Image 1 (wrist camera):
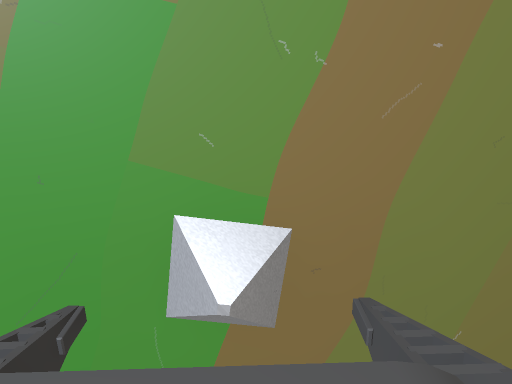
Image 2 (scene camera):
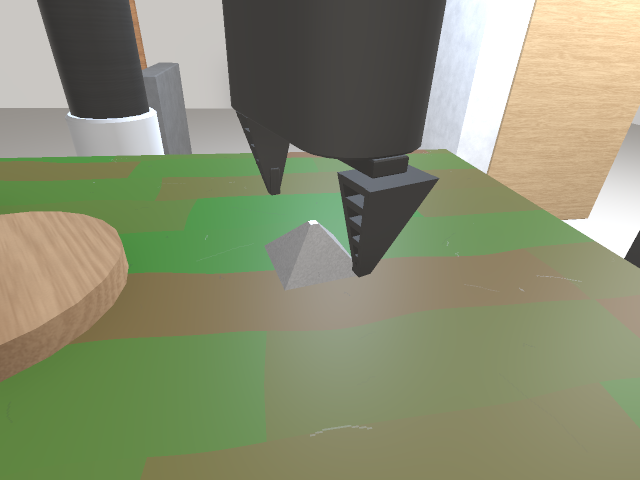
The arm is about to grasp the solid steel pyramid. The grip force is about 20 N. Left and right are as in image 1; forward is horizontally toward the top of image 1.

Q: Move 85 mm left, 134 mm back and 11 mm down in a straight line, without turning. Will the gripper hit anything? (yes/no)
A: yes
